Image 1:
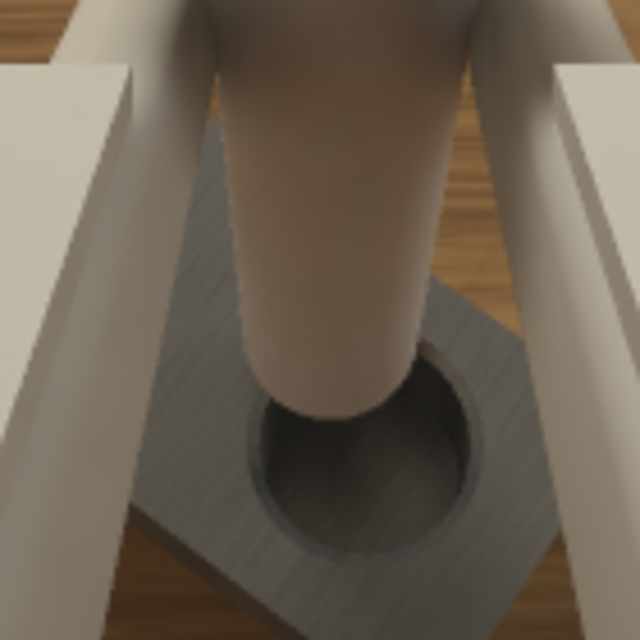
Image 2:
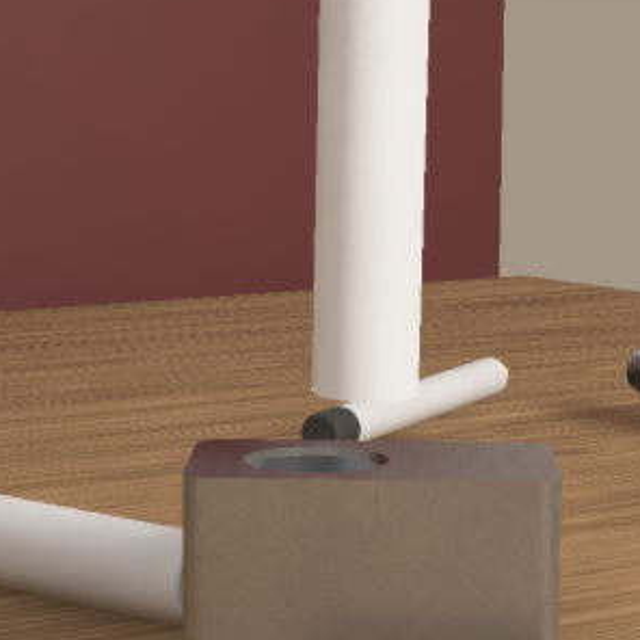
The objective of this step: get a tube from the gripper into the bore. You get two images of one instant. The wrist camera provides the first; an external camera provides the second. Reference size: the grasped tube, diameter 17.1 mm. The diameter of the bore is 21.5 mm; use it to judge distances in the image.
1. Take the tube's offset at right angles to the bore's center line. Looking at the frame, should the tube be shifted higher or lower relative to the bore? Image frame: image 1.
Lower

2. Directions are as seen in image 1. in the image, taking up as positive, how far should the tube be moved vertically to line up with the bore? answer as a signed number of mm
-8.8 mm

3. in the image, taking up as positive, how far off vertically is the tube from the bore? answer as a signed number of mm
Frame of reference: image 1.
+8.8 mm

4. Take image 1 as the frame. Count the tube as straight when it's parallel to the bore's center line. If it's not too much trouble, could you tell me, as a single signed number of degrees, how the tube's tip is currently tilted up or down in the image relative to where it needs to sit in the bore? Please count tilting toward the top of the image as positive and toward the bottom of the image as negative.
-2°

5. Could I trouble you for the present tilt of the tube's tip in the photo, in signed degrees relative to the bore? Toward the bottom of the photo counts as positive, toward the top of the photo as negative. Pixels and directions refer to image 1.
+2°

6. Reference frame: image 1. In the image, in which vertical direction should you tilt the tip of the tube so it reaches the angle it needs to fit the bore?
Up

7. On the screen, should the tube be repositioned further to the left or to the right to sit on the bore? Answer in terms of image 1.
It should be repositioned further to the right.
